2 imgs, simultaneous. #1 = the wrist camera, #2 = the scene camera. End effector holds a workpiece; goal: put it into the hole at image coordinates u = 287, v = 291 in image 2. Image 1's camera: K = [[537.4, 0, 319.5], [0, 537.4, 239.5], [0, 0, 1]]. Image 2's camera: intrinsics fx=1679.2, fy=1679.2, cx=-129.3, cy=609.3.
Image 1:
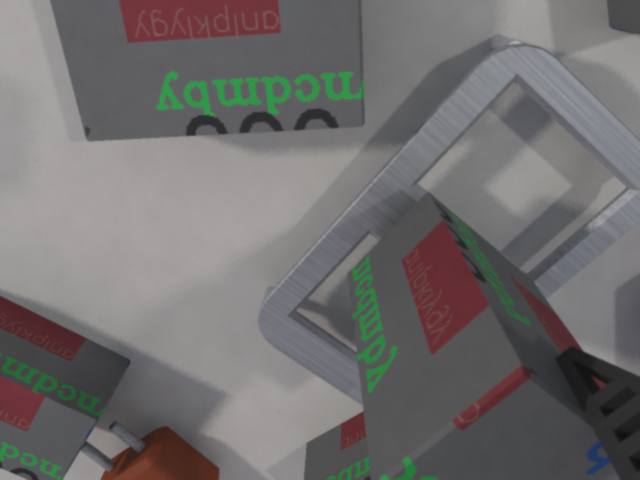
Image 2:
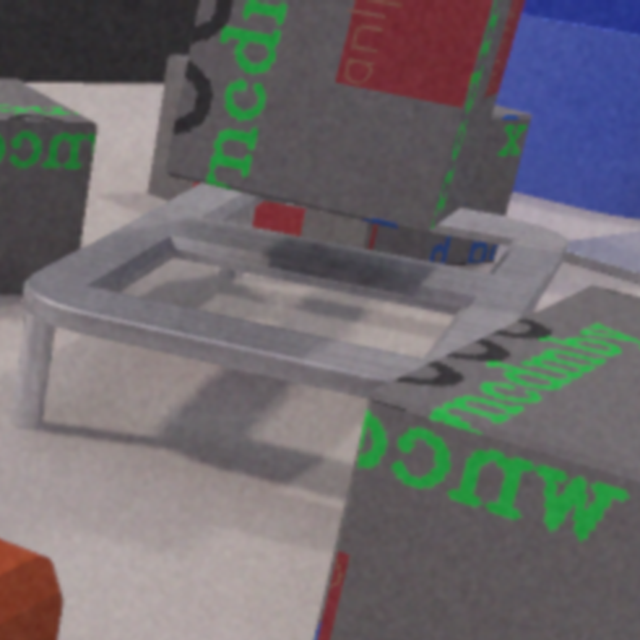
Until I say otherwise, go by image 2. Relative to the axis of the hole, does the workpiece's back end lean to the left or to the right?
right
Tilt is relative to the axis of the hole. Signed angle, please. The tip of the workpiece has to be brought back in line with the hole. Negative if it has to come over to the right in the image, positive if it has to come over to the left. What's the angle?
-3°
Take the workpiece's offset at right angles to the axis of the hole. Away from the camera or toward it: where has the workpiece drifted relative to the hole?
Away from it
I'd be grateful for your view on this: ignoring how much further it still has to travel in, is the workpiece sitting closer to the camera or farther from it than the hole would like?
farther
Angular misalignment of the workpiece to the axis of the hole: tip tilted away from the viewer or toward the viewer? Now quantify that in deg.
2° toward
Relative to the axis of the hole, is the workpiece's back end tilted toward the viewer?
no
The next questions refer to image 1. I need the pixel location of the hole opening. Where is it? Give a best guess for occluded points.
x=387, y=318
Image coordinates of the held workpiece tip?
x=439, y=275
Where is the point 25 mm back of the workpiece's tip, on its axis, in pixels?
x=460, y=324
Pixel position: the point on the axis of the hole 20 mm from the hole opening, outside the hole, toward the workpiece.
x=392, y=356
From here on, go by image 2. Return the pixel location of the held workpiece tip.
x=317, y=192
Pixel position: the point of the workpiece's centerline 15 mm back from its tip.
x=340, y=101
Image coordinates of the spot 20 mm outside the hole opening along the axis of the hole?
x=313, y=163
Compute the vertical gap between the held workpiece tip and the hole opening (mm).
10.6
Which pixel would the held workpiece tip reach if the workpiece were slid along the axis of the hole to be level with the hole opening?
x=304, y=254
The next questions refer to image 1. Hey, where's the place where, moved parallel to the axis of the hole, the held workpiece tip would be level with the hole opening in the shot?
x=434, y=258
